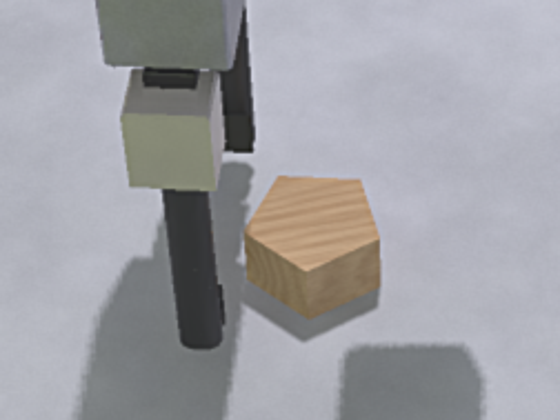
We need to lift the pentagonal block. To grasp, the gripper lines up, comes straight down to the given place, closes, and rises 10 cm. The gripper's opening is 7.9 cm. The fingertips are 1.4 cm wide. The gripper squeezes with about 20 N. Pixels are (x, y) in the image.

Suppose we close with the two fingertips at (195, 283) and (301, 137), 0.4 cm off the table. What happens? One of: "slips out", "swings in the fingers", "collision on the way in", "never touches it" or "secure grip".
never touches it
